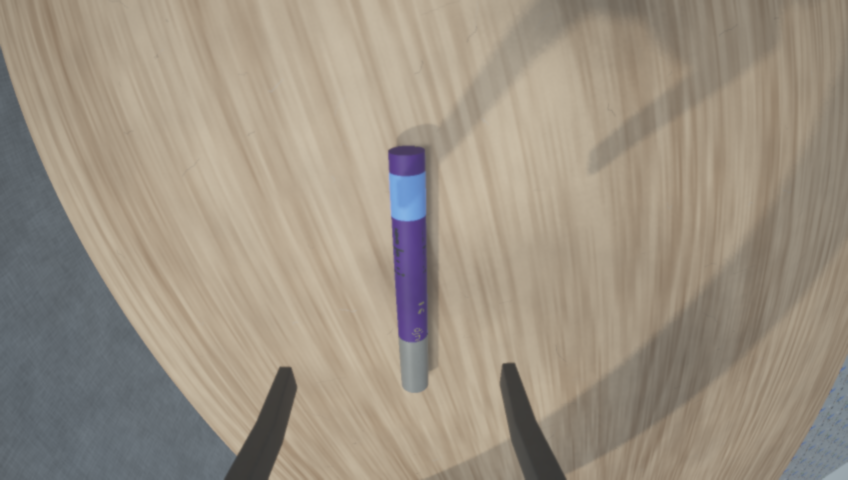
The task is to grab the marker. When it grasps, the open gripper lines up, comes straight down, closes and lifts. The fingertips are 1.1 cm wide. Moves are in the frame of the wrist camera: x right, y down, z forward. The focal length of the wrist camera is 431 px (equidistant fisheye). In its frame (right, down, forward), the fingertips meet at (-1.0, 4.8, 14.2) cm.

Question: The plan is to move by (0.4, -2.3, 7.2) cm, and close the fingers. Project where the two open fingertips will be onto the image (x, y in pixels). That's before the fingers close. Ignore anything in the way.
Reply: (340, 289) and (483, 286)

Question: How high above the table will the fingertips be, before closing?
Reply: 0.9 cm

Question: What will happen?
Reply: It's held firmly, and lifts cleanly.
